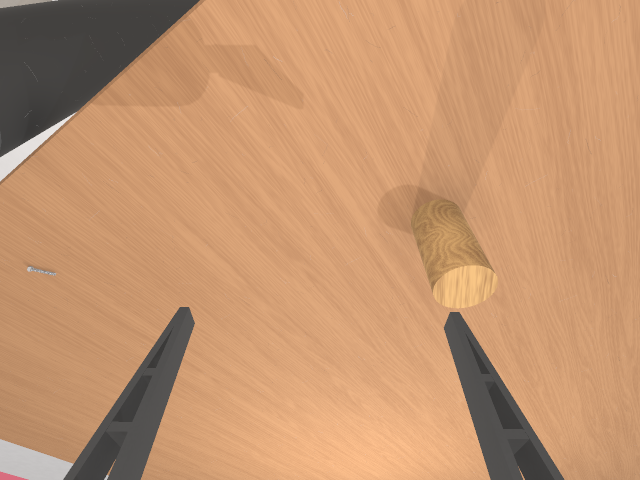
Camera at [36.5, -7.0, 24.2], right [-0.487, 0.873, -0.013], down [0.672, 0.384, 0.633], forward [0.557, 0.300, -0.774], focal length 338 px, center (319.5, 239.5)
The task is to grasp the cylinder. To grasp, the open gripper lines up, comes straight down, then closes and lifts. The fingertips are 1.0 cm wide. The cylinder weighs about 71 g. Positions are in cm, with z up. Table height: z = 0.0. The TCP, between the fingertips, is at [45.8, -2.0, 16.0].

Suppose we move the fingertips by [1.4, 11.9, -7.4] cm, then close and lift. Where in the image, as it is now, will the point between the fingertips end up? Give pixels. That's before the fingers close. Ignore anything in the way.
[463, 295]

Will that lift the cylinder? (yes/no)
no
